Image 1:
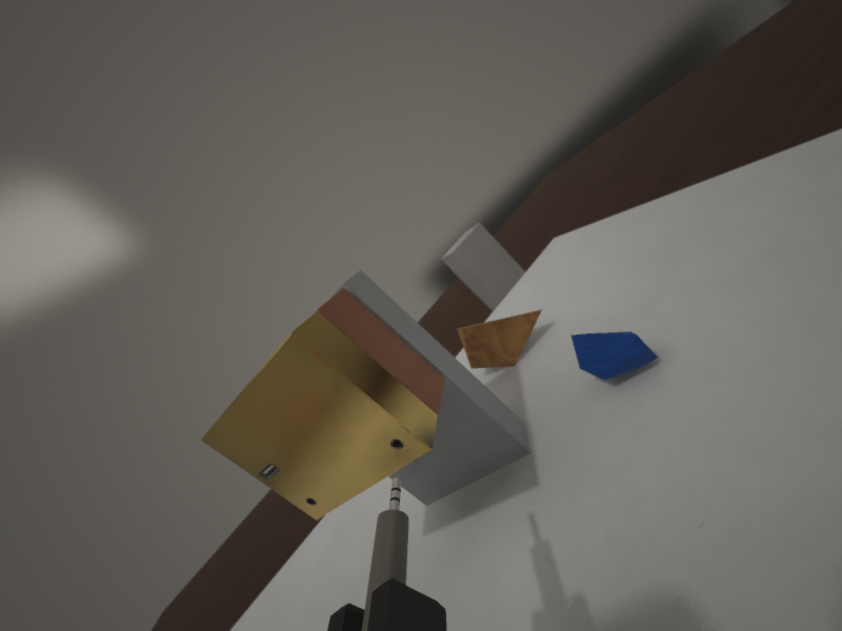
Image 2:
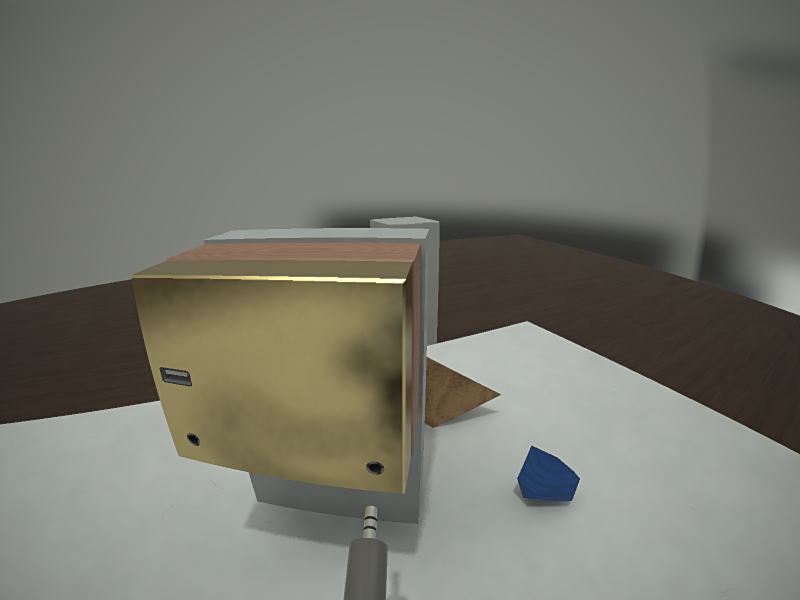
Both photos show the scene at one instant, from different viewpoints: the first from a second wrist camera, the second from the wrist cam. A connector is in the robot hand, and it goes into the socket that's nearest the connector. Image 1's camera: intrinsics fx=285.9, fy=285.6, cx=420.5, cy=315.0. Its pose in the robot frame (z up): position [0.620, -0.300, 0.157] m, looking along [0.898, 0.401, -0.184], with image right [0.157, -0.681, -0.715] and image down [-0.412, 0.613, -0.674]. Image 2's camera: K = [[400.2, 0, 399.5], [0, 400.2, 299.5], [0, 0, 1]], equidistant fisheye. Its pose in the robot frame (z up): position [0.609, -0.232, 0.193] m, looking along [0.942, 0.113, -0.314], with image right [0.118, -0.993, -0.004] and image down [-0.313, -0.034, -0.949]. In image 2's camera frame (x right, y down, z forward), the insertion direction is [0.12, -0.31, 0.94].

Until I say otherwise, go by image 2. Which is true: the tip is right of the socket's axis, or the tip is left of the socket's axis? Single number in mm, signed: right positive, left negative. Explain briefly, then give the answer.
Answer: Tip at (371, 508), socket at (375, 468)
Gap along the axis ≈ 14.3 mm
Pushed straight in, it lands at (379, 476)
Its miss has a component of 5.9 px right
Scale that way ≈ 3.14 px/mm
Offset = 5.9 / 3.14 = 1.9 mm
Final answer: 1.9

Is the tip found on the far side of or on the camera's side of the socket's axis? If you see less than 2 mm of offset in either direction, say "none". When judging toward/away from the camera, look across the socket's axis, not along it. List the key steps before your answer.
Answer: Image 2: tip at (371, 508), socket at (375, 468)
Image 1: tip at (396, 479), socket at (396, 444)
Let g be the gap along the axis, d the offset away from image 2's camera, and s the offset to the right in image 2
s ≈ 1.9 mm
In image 2 it looks 12.2 mm out along the axis: 0.69 g + 0.72 d - 0.01 s = 12.2
In image 1 it looks 3.6 mm across the axis (right is positive): 0.74 d + 0.67 s = 3.6
Solving: g = 14.4 mm, d = 3.1 mm
Final answer: Far side

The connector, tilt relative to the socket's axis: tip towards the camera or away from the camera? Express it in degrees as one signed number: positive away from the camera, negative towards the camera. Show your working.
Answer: If it were straight, the connector would be seen about 49° from end-on
It's seen about 54° from end-on
Its back end leans 54 - 49 = 5° away from the camera, so its tip points towards the camera
Final answer: -5
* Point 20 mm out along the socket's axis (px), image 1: (383, 490)
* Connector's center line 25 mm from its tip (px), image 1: (389, 559)
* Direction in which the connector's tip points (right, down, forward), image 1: [0.01, -0.41, 0.91]
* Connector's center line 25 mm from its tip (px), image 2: (366, 581)
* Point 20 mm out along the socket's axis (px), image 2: (363, 513)
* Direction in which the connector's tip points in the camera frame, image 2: [0.01, -0.41, 0.91]
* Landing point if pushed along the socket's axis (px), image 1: (404, 447)

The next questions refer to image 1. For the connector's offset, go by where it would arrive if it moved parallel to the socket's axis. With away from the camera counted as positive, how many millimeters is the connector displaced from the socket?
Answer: 0.8 mm

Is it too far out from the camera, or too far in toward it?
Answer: Too far out from the camera, 0.8 mm.

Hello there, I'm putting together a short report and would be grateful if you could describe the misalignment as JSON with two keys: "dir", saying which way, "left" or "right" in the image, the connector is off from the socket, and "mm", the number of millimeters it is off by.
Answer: {"dir": "right", "mm": 3.6}

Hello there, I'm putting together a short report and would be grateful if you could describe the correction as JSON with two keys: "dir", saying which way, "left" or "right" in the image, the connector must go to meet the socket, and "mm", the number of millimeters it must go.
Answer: {"dir": "left", "mm": 3.6}
